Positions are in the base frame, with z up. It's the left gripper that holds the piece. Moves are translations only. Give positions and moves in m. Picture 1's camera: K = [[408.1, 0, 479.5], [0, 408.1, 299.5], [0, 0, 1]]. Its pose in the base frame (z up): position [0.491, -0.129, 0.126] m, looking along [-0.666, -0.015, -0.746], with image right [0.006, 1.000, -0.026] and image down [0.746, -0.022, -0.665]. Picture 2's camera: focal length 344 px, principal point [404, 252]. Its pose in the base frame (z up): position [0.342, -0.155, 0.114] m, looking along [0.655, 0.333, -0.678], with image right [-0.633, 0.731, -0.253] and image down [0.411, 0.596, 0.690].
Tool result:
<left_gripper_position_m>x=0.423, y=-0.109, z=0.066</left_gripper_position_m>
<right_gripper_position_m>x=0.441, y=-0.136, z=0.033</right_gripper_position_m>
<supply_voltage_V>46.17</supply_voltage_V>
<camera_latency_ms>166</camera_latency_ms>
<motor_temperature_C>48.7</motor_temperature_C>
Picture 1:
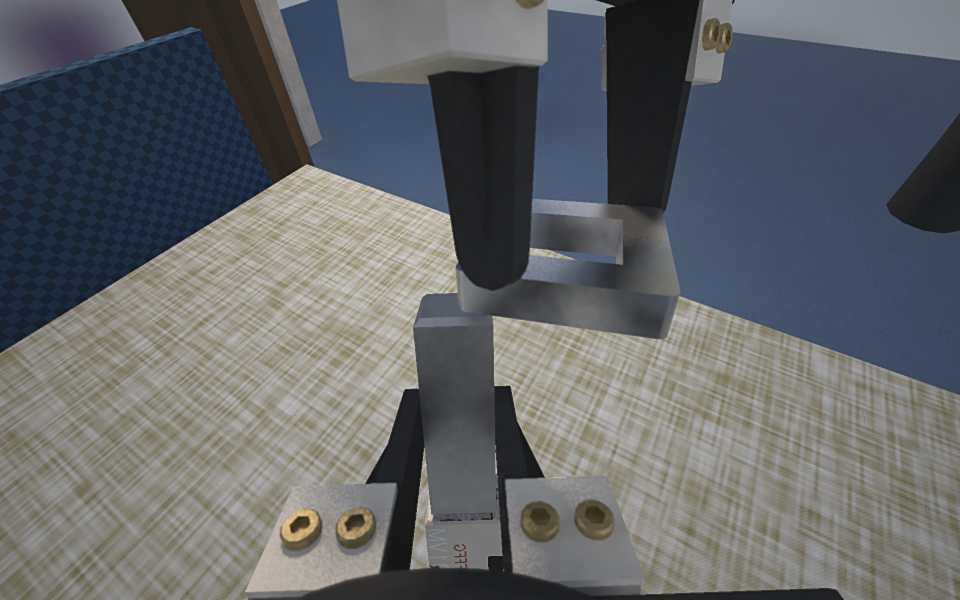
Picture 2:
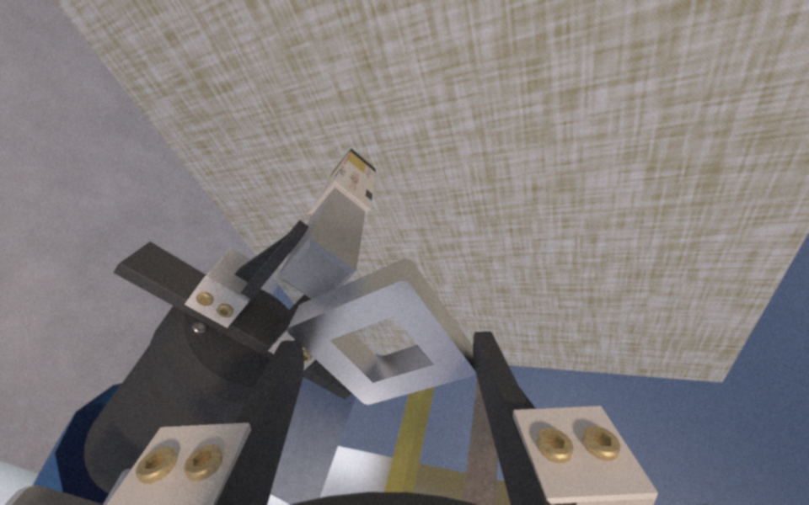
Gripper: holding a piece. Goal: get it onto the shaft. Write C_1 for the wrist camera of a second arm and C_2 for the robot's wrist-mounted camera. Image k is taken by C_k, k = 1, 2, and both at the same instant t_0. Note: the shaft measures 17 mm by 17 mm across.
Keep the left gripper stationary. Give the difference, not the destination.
x=0.000, y=0.000, z=0.000

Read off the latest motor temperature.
48.7 C
